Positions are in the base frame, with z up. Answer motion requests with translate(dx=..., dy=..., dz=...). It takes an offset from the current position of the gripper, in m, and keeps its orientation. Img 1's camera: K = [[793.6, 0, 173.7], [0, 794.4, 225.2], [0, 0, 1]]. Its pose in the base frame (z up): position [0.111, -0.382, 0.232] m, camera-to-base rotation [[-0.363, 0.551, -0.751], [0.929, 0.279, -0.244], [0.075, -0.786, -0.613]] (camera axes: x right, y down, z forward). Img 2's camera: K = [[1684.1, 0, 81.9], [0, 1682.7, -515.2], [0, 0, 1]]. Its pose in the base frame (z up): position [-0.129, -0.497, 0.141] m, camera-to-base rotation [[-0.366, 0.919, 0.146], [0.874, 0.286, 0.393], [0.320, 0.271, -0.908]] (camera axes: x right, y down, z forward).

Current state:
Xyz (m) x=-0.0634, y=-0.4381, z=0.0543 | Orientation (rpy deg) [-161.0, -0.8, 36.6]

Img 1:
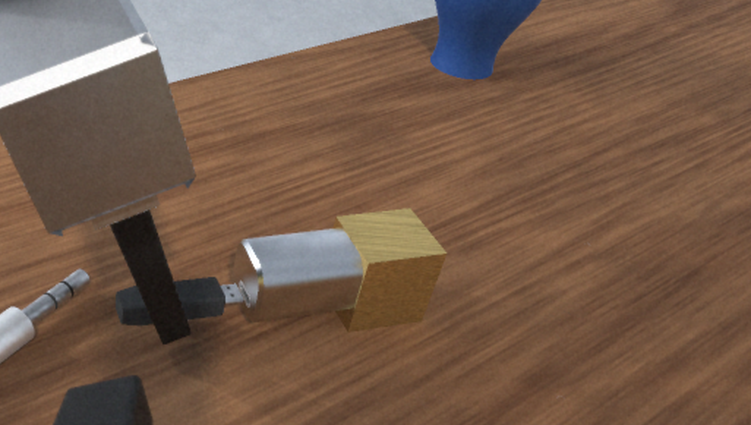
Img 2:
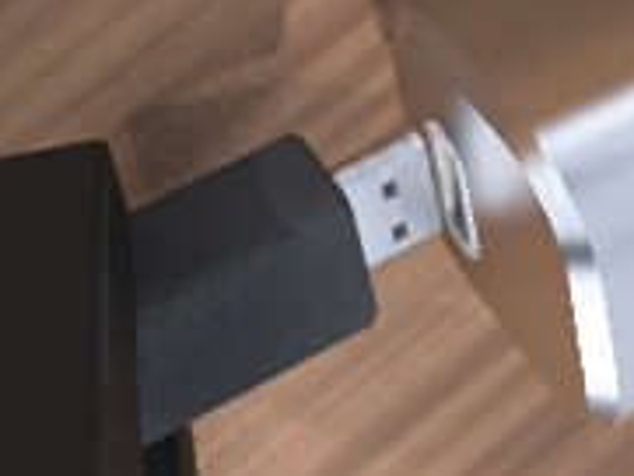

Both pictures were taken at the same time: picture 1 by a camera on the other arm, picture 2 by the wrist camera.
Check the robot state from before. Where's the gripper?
x=-0.0634, y=-0.4381, z=0.0543
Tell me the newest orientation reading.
[-161.0, -0.8, 36.6]
